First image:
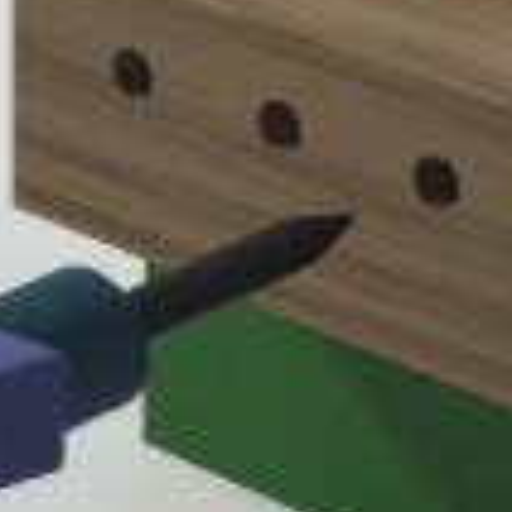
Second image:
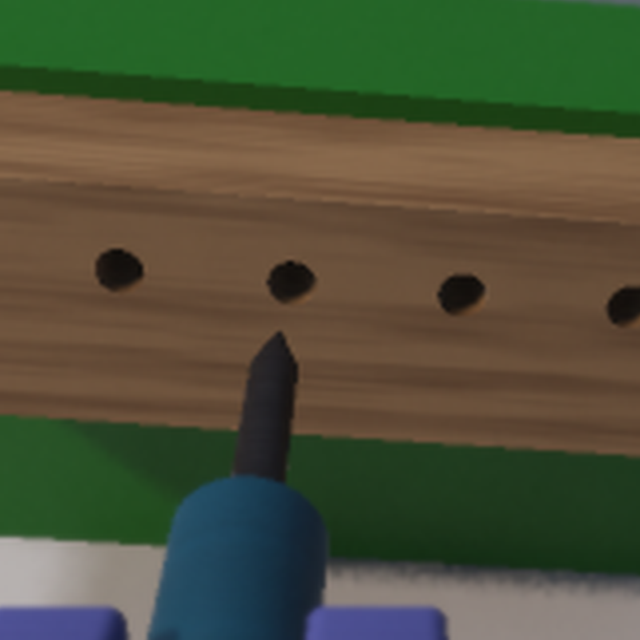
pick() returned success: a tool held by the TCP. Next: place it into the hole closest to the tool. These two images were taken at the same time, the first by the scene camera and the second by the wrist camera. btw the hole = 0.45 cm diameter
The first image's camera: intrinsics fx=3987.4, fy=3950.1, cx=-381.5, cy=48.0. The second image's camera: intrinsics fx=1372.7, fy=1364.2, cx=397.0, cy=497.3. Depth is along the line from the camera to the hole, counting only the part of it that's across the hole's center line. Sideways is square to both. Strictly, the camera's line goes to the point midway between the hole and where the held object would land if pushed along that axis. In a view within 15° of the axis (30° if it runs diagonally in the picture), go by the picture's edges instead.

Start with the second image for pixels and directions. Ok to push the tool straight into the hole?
Yes. It's lined up and straight, so guide it straight in.
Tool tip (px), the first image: (353, 217)
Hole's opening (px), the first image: (436, 182)
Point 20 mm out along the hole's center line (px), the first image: (266, 260)
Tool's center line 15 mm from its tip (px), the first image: (222, 277)
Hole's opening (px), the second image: (291, 283)
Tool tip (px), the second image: (279, 333)
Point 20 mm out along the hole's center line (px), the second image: (276, 398)
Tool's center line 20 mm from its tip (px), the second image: (260, 465)
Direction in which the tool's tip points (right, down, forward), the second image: [0.00, -0.59, 0.80]
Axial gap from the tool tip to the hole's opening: 9.4 mm
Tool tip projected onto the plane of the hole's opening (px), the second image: (286, 283)
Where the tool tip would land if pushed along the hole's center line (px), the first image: (431, 181)
